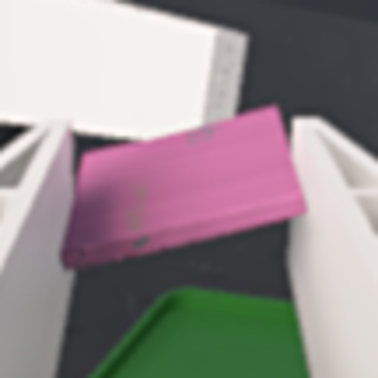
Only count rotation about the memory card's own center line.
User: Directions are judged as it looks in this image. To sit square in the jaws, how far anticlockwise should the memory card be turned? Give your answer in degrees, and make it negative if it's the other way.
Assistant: -14

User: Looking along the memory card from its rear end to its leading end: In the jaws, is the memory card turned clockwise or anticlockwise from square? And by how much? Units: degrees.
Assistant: 14° anticlockwise

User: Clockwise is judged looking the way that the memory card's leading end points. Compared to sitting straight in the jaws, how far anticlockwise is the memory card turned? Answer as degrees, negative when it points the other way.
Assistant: +14

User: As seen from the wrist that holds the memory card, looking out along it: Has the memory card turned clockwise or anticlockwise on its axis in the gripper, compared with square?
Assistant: Anticlockwise
